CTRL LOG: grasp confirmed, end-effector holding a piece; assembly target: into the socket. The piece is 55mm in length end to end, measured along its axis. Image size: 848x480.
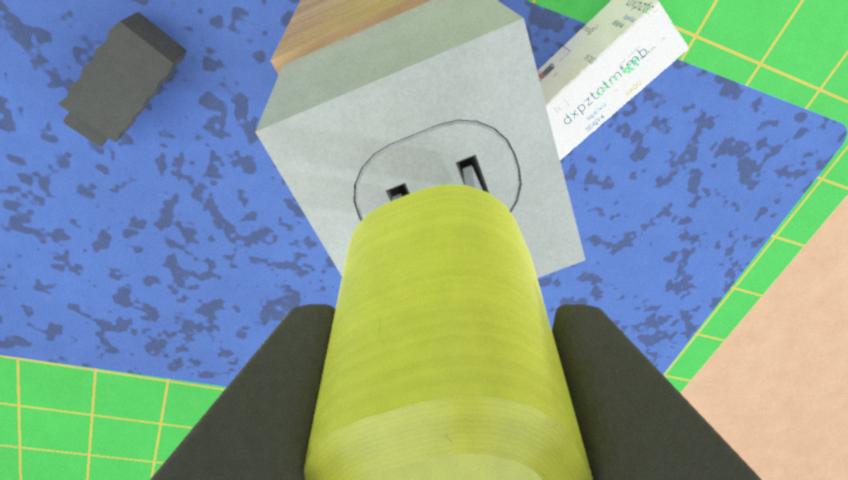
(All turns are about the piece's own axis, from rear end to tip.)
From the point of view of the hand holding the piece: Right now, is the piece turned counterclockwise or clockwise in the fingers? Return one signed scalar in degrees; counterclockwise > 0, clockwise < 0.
24
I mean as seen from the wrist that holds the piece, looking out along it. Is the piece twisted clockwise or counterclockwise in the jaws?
Counterclockwise
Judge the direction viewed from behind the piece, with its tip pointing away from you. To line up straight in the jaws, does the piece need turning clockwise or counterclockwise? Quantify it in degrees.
Clockwise, 24°
